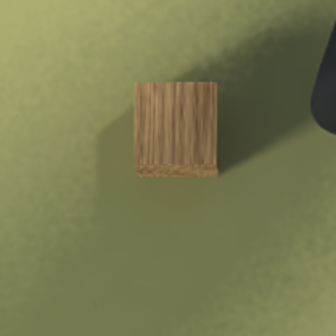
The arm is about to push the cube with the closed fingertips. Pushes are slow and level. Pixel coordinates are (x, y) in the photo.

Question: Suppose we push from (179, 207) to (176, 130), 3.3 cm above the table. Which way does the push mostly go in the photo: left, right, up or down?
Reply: up

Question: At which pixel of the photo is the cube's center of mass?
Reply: (176, 130)

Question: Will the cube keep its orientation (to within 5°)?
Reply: Yes
